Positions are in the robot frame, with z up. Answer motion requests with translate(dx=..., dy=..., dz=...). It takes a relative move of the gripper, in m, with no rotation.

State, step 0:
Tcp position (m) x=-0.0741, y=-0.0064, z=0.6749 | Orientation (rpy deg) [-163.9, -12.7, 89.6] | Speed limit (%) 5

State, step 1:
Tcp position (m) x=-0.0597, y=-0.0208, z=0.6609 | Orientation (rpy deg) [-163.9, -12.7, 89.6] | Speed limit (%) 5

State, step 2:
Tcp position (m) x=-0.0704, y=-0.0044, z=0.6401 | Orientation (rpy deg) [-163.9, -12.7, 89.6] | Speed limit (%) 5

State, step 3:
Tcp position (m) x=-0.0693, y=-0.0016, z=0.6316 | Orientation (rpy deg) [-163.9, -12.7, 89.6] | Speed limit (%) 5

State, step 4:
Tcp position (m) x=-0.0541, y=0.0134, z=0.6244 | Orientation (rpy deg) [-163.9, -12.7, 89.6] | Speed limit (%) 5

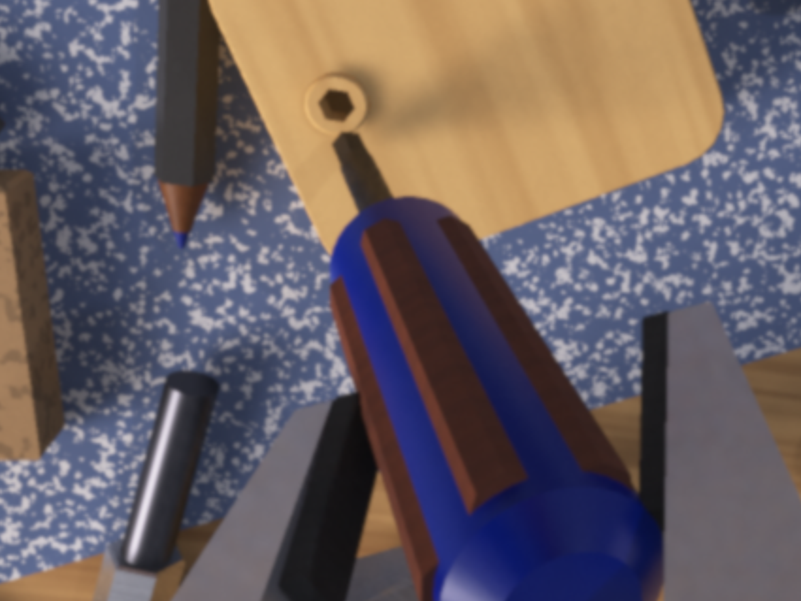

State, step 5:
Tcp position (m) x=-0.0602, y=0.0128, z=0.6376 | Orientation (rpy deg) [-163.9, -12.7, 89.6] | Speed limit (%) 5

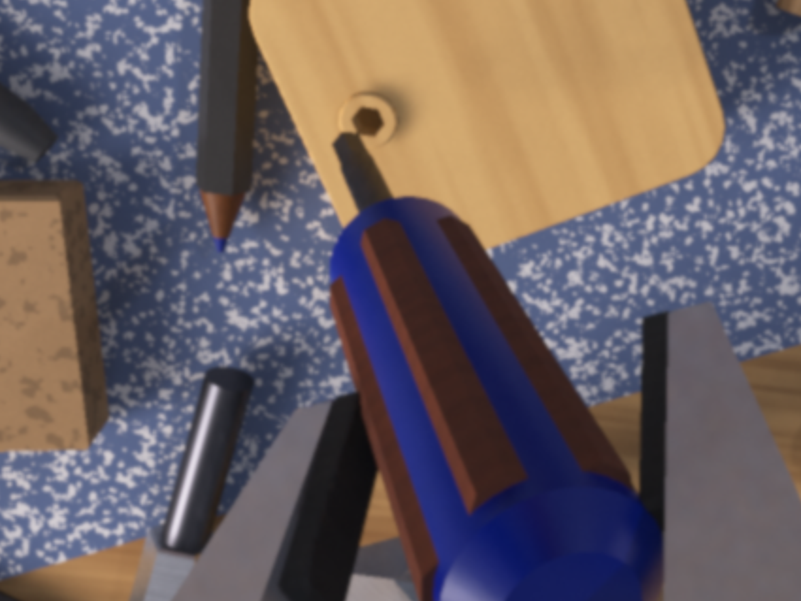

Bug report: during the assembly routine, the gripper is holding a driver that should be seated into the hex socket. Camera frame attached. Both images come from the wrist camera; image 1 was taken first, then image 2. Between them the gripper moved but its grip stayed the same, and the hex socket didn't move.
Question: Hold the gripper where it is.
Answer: translate(dx=0.0000, dy=0.0000, dz=0.0000)

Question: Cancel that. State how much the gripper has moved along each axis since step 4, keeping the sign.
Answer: x=-0.0061, y=-0.0006, z=0.0132
